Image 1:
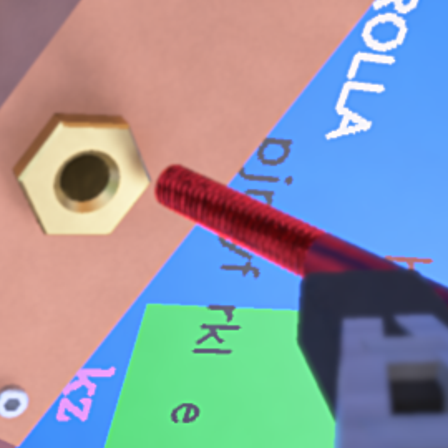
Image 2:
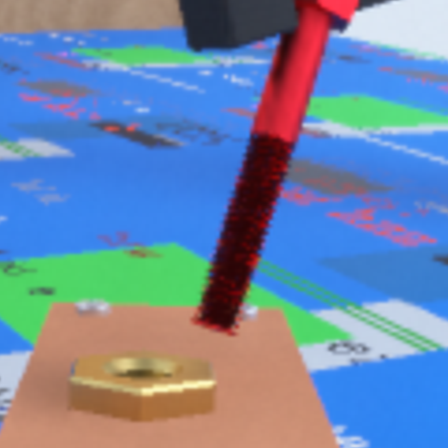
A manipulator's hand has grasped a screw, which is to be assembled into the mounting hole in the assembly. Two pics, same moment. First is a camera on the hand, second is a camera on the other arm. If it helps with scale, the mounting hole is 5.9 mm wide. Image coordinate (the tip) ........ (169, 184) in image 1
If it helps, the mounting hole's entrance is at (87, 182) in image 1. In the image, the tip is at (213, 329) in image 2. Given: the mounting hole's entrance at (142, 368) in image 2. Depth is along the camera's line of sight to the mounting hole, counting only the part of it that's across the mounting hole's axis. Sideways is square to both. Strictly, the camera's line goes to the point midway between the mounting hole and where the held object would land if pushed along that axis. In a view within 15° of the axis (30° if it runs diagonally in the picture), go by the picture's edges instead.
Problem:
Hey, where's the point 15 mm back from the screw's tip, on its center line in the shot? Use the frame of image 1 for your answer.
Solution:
(279, 237)

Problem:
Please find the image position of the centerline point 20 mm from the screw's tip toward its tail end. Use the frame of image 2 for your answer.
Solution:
(273, 137)

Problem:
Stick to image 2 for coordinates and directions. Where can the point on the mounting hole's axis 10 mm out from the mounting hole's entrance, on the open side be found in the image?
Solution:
(145, 263)

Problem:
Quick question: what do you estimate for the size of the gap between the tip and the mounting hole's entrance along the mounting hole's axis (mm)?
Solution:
2.7

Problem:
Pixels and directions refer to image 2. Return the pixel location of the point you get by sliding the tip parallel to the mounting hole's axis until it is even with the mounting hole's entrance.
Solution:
(212, 356)

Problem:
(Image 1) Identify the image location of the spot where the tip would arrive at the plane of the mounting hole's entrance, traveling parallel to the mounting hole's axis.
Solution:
(160, 173)

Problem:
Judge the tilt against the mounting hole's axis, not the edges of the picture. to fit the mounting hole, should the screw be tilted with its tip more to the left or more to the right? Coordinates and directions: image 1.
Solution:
right

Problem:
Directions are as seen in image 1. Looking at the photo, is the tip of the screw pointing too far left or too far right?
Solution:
It's pointing too far left.

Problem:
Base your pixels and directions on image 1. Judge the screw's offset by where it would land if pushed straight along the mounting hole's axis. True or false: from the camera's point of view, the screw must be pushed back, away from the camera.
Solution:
False

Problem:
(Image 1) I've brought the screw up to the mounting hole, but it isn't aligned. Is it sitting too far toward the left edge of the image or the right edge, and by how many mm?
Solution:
The right edge, 7.0 mm

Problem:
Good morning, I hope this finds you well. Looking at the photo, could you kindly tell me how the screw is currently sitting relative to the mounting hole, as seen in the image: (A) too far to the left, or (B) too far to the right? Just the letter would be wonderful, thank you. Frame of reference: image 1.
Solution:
B
